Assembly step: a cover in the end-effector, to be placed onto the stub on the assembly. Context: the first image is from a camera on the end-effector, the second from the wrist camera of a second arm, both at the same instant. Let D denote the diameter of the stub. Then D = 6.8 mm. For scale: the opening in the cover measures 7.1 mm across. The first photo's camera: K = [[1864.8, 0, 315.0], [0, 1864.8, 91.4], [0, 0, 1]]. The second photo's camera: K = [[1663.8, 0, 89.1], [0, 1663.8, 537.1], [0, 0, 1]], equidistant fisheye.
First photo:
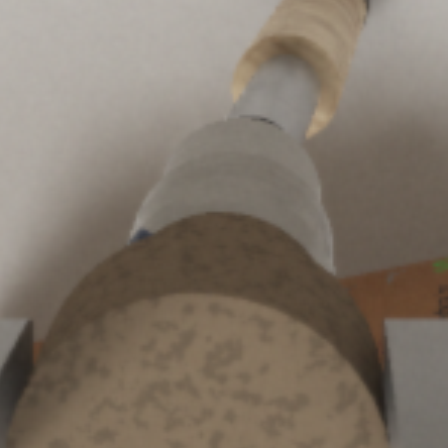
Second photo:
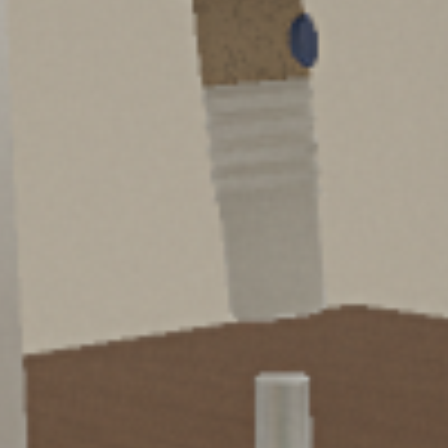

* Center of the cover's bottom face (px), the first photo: (240, 195)
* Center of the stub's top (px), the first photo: (251, 158)
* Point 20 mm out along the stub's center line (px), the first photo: (222, 216)
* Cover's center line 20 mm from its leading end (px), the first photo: (228, 277)
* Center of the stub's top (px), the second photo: (281, 378)
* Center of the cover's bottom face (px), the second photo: (278, 313)
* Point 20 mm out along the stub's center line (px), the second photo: (278, 214)
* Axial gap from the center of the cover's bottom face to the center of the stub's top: 8 mm
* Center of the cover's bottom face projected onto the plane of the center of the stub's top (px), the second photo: (279, 376)
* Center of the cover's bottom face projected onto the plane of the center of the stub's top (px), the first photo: (251, 173)
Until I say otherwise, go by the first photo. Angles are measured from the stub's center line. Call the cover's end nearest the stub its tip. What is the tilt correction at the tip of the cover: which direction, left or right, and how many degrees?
Right, 3.7°
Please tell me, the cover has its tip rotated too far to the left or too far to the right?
Too far to the left.
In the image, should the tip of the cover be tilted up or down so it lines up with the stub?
down
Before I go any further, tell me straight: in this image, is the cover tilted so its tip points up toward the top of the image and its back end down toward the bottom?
Yes
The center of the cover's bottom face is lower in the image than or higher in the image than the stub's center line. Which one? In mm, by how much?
1 mm lower
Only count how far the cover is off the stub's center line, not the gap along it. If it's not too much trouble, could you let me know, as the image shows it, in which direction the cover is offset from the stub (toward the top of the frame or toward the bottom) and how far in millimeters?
Toward the bottom of the frame, 1 mm
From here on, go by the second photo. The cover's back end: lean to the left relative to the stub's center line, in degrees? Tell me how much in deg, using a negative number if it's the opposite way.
4.2
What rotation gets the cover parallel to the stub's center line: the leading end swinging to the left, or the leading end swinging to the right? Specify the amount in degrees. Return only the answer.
4.2° left
